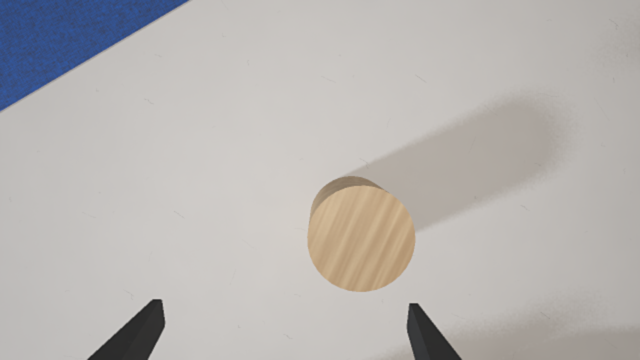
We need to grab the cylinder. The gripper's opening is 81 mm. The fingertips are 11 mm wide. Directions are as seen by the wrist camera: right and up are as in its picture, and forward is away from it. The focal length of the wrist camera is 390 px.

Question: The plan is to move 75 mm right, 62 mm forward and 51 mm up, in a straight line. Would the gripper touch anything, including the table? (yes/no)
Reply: no

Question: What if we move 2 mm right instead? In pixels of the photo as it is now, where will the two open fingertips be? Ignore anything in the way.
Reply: (168, 311) and (412, 314)

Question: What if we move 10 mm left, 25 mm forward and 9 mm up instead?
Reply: (164, 266) and (369, 269)

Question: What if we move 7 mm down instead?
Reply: (163, 331) and (407, 335)

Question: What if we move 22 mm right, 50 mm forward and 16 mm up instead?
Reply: (255, 238) and (430, 241)

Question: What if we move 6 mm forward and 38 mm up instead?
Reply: (170, 196) and (404, 200)

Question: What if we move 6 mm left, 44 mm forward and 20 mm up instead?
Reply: (190, 232) and (372, 235)

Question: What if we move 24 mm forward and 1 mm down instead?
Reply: (188, 292) and (394, 295)

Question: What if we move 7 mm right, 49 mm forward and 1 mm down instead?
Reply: (221, 276) and (397, 278)
